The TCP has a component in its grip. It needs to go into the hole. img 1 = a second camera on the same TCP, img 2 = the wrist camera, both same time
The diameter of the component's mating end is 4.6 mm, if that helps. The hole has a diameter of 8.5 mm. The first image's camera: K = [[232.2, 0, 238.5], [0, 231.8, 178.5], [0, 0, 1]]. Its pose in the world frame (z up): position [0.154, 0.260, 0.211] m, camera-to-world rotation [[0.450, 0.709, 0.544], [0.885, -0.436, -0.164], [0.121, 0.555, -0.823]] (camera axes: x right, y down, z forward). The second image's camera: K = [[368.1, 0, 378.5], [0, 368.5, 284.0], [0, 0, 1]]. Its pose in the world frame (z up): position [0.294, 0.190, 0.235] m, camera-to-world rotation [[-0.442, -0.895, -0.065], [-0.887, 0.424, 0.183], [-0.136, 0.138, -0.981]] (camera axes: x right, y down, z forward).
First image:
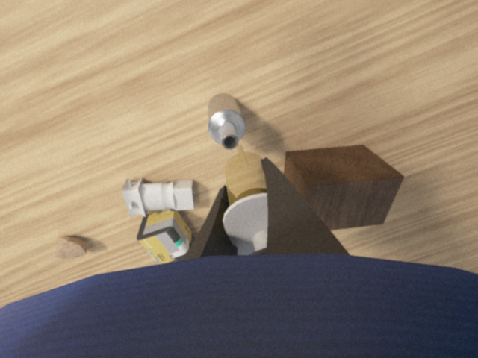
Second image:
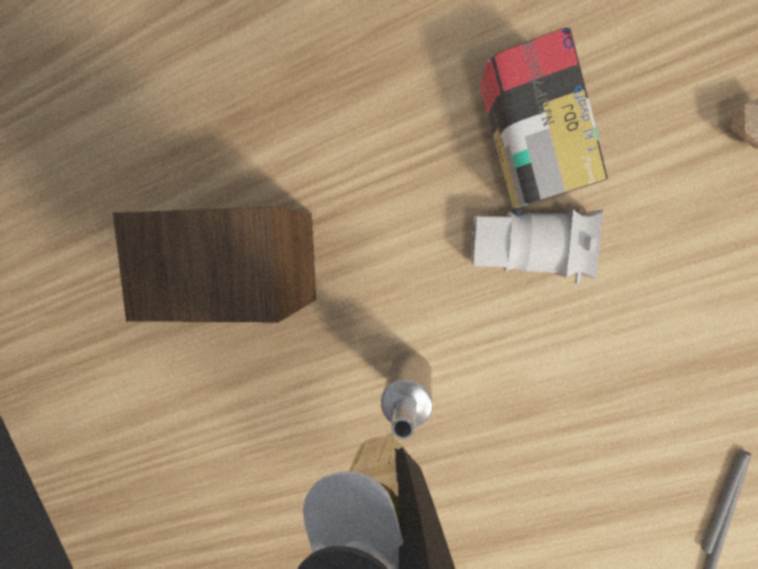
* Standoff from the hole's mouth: 7.5 mm
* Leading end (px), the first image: (239, 147)
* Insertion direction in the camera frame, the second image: [0.14, -0.14, 0.98]
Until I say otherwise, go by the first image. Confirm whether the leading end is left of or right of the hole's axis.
Right
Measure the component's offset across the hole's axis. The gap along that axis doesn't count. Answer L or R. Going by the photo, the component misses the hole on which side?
R
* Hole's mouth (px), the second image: (402, 429)
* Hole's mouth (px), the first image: (230, 142)
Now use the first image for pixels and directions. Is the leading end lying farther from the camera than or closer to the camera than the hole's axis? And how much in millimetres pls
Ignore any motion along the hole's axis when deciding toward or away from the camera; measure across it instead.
Farther, 1.0 mm
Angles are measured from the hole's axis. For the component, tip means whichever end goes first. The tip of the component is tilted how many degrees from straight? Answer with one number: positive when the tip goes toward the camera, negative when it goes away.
+5.0°
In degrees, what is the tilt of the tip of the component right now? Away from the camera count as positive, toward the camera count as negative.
-5.0°
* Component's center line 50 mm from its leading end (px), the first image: (254, 202)
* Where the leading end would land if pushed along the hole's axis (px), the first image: (237, 142)
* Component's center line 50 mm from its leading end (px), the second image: (371, 508)
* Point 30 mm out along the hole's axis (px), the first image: (235, 165)
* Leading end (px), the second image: (390, 436)
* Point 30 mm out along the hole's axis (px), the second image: (397, 468)
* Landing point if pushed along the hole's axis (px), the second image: (392, 428)
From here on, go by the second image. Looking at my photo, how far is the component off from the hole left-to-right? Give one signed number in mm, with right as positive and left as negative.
-4.9 mm
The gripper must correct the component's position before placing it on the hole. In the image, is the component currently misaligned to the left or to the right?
To the left
